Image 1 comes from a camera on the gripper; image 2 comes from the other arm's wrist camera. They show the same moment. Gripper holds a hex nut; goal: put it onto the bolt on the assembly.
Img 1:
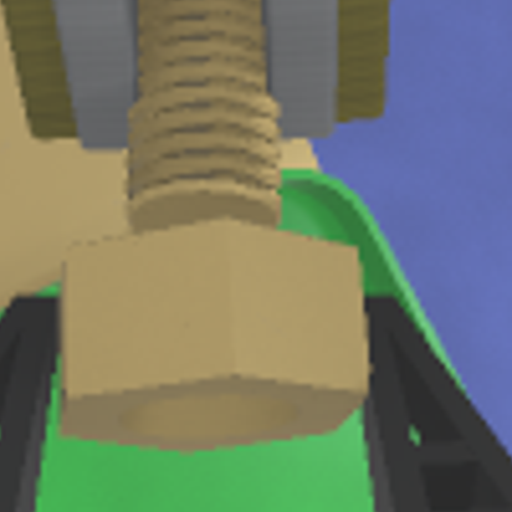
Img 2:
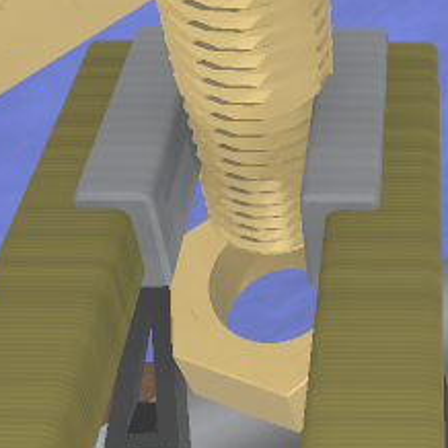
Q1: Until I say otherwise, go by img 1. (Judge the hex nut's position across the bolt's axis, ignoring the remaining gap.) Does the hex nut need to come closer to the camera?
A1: No.
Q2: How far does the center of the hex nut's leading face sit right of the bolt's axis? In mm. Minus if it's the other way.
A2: -0.2
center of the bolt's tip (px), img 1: (203, 221)
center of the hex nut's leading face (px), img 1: (201, 274)
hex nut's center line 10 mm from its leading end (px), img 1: (207, 379)
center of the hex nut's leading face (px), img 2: (274, 280)
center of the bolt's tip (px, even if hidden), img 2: (273, 200)
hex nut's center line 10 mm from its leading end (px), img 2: (283, 313)
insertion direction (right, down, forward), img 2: [0.05, -0.60, -0.80]
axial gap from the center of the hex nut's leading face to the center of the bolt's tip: 8.2 mm
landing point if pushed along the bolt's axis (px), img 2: (269, 248)
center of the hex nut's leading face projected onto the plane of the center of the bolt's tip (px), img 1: (202, 193)
